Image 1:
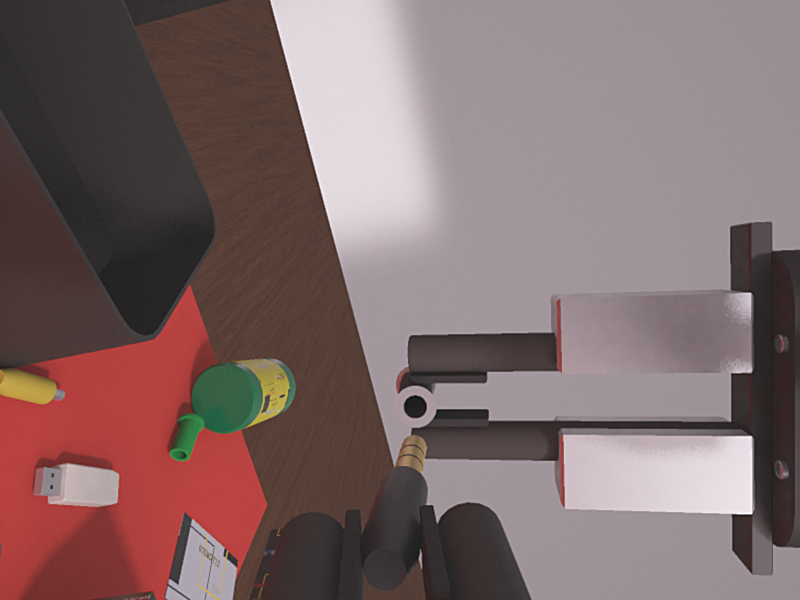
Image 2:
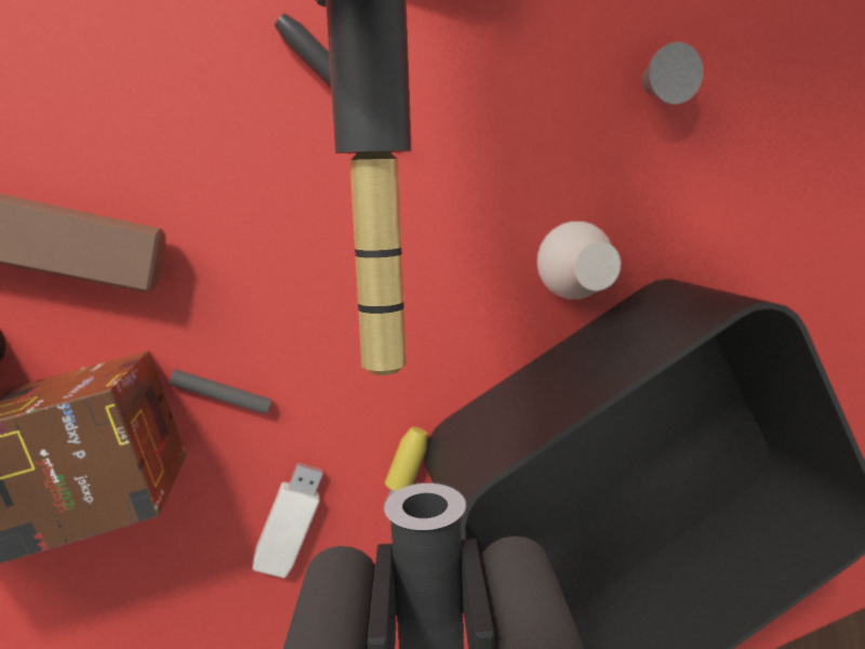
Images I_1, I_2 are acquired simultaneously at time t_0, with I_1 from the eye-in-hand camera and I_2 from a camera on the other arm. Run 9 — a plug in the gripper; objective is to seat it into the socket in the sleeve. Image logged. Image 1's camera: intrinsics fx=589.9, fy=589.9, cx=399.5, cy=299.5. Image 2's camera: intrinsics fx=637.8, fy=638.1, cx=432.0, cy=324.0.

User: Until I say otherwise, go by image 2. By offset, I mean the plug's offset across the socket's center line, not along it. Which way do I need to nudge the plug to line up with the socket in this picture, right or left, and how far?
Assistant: Right, 5 mm

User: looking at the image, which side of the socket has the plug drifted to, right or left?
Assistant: left

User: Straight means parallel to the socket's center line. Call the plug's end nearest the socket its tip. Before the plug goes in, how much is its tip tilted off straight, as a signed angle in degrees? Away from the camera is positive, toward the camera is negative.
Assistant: -3.8°
